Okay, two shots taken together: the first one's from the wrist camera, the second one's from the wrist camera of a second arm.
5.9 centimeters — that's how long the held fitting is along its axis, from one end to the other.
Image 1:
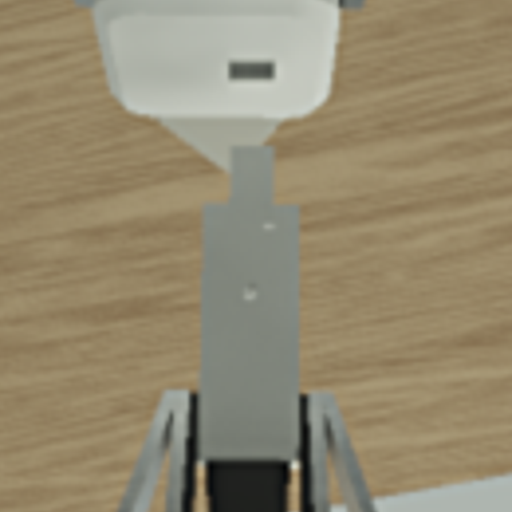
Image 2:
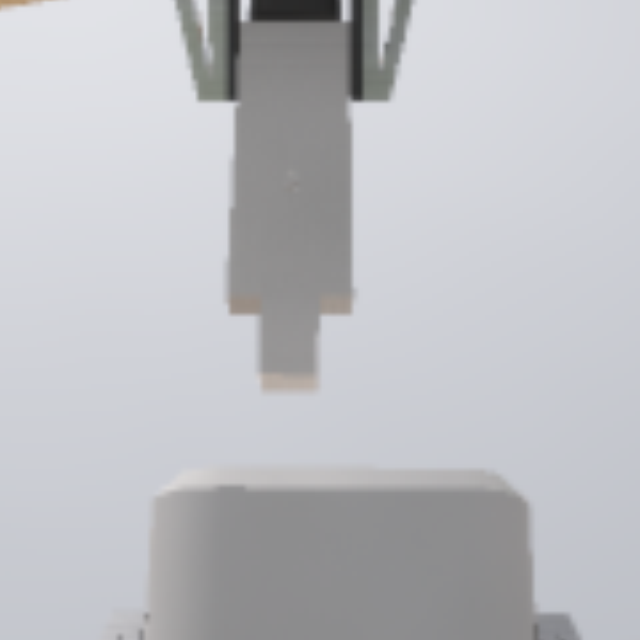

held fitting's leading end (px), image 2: [289, 383]

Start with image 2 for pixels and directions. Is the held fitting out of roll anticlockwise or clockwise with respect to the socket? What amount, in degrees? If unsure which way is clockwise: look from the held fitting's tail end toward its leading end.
Unclear from this view: somewhere between 33.0° clockwise and 9.0° anticlockwise. A closer look or another angle would help.

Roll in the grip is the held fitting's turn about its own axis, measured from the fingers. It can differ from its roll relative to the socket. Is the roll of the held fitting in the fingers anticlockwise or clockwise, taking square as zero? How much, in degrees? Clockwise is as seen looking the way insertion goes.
Can't tell exactly from this view: probably between 27.0° clockwise and 15.0° anticlockwise. I'd look again from closer, or from another side.
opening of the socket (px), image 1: [251, 71]
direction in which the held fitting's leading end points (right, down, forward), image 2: [-0.01, 0.88, -0.47]
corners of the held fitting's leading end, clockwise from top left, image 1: [230, 145], [273, 146], [273, 162], [231, 161]
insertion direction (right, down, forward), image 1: [0.02, -0.86, 0.51]

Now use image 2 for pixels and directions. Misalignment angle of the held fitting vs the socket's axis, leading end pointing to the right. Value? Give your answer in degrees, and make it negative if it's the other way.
0.0
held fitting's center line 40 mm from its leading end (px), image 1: [247, 482]
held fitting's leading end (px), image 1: [252, 153]
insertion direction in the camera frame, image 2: [-0.01, 0.88, -0.47]
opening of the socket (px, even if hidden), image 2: [289, 511]
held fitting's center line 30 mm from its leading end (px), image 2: [294, 100]

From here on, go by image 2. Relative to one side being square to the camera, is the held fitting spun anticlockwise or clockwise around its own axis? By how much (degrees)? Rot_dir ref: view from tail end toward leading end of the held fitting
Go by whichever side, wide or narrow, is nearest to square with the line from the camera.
Can't tell exactly from this view: probably between 20.0° clockwise and 23.0° anticlockwise. A closer look or another angle would help.
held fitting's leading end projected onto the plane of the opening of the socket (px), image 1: [253, 71]
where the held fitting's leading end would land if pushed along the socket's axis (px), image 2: [286, 511]
